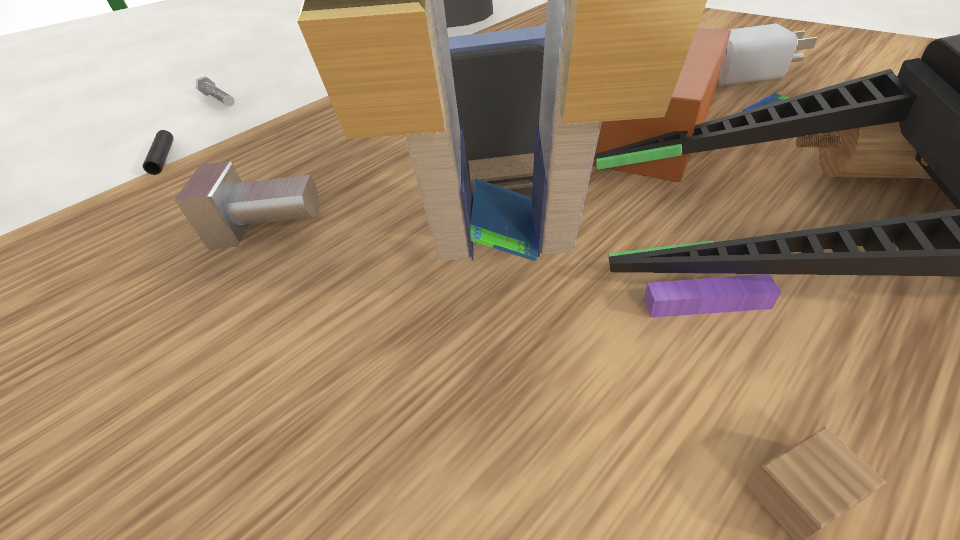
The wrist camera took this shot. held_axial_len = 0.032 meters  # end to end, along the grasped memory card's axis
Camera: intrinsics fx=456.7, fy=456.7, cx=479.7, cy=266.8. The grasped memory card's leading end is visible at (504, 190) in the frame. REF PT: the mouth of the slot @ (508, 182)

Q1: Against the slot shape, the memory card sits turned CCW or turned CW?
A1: CW

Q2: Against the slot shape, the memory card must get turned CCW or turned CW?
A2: CCW

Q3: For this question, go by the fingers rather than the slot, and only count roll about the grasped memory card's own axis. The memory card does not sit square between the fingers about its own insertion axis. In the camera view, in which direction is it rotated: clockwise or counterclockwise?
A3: Clockwise

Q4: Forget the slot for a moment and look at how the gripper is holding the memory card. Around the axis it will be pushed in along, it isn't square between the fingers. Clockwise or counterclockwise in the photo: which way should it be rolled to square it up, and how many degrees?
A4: counterclockwise, 25 degrees

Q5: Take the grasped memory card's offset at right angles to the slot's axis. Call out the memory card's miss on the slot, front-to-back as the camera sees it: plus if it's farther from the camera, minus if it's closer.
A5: +1 mm

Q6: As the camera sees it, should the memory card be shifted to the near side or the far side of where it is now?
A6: the near side
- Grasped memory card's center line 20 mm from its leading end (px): (503, 225)
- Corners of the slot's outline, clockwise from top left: (474, 183), (541, 175), (541, 182), (475, 189)
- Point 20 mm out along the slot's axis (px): (514, 215)
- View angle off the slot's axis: 34 degrees
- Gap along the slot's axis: 3 mm
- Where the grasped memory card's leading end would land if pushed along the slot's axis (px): (504, 186)
